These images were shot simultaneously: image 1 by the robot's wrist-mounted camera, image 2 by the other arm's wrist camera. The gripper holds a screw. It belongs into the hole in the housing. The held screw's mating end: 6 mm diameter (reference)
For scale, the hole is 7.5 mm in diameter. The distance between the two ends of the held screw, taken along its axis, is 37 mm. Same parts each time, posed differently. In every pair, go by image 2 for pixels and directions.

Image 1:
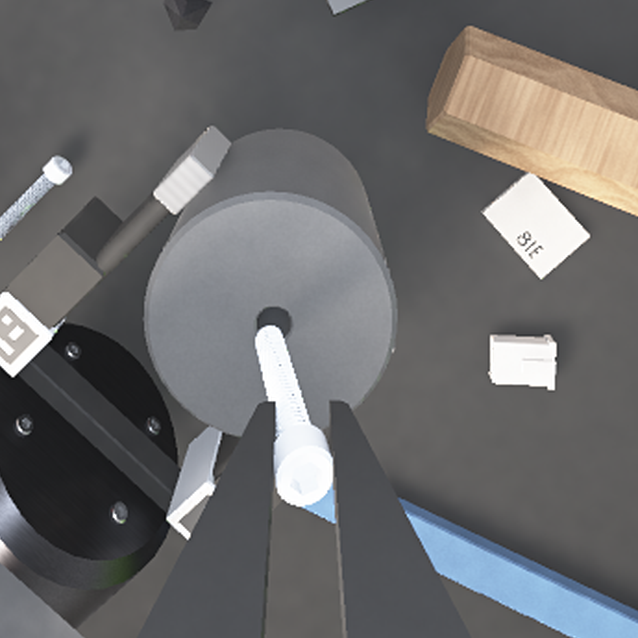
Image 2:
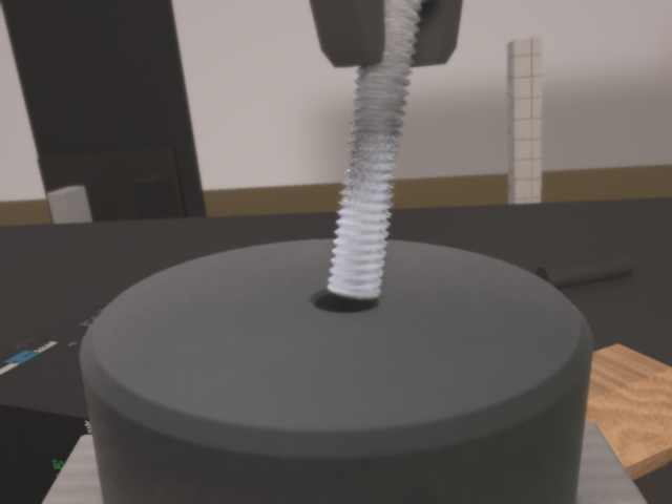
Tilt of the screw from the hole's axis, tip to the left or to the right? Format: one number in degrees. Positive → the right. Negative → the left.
-9
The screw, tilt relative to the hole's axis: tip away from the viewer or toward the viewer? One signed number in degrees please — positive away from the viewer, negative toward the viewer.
-8
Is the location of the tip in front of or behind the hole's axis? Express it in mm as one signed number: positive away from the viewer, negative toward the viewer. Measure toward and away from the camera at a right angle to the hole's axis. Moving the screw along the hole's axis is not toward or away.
-2.1
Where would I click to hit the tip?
(353, 292)

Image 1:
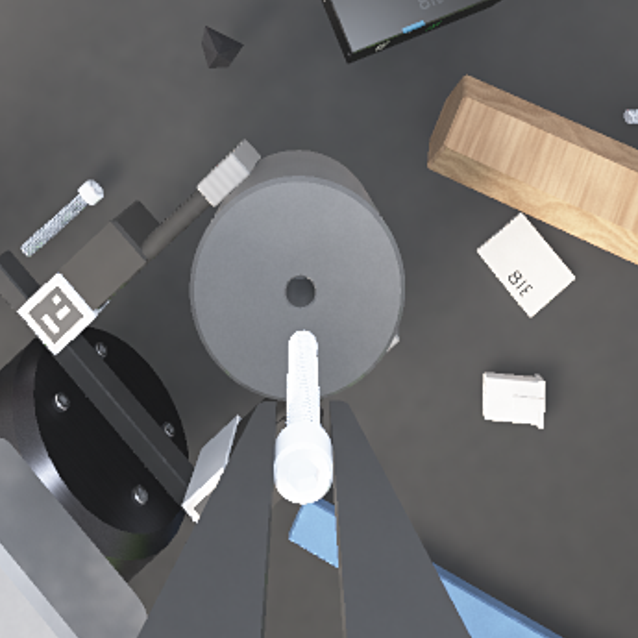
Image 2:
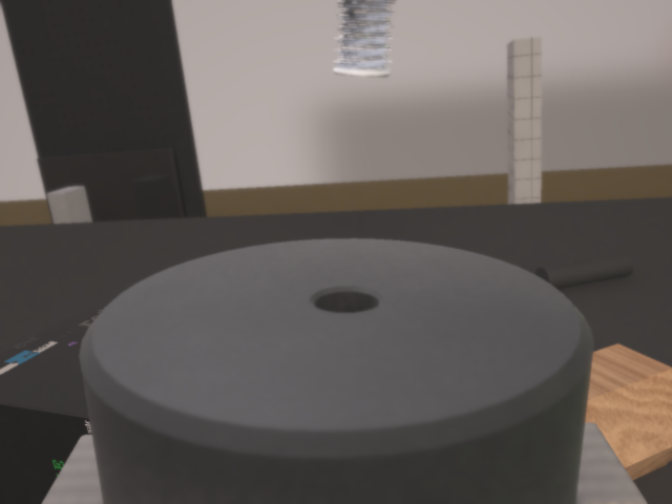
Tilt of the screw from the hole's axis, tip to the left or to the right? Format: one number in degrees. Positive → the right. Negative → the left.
-4
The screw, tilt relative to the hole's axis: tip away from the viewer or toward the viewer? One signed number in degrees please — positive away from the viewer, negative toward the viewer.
4
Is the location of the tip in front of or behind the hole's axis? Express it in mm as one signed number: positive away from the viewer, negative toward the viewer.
-1.2
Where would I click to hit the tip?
(361, 74)

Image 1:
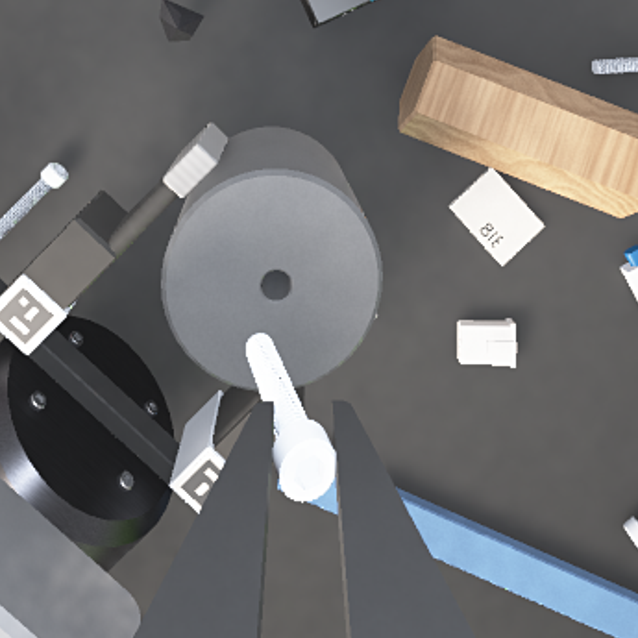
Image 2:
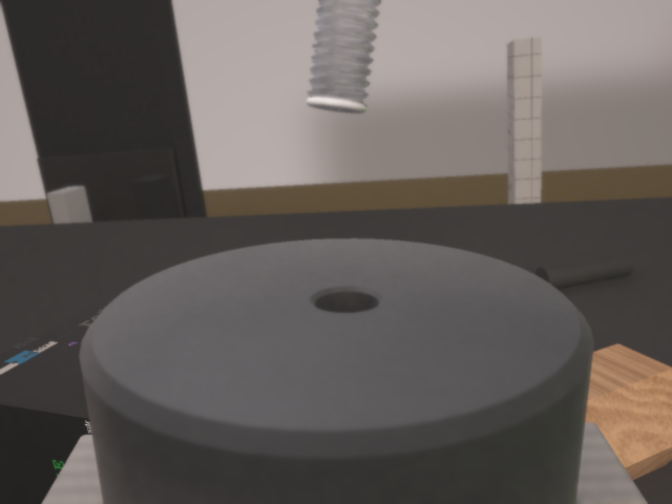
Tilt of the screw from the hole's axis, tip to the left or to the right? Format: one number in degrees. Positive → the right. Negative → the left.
-8
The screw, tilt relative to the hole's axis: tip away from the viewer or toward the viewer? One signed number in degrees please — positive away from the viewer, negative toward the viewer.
-9
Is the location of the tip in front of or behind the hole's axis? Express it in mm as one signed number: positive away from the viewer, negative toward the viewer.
-5.1
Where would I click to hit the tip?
(335, 108)

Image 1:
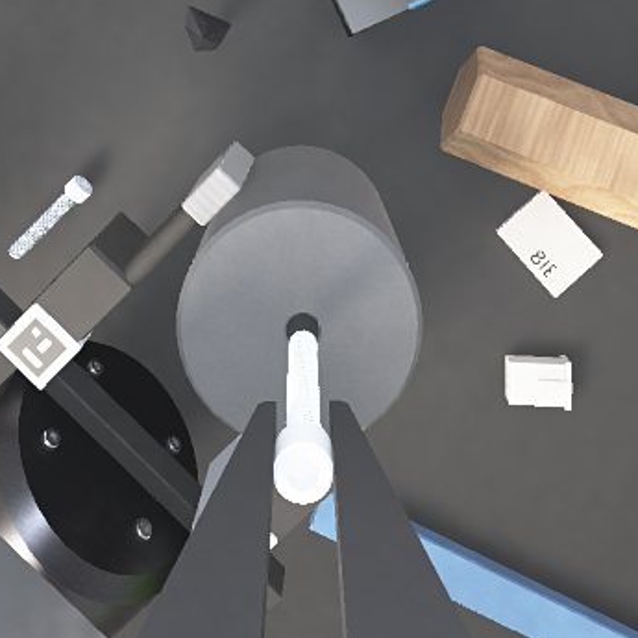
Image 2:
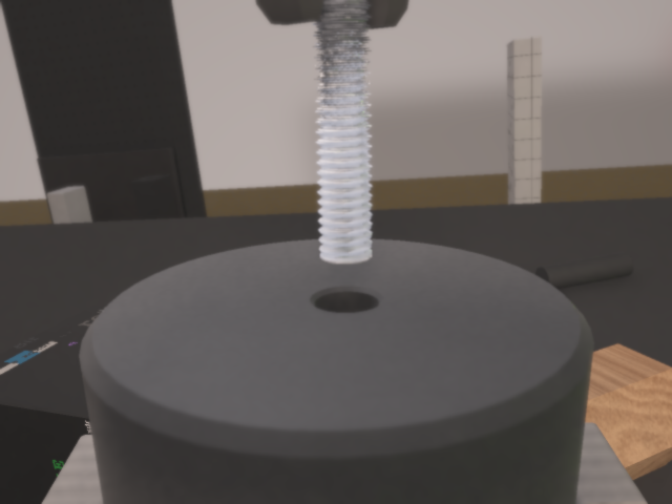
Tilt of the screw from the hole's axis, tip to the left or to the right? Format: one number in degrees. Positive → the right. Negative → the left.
0
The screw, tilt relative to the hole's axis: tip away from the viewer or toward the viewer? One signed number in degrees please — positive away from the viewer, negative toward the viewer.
0
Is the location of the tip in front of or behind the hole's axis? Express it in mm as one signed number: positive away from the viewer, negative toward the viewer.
0.0
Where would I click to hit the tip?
(345, 257)
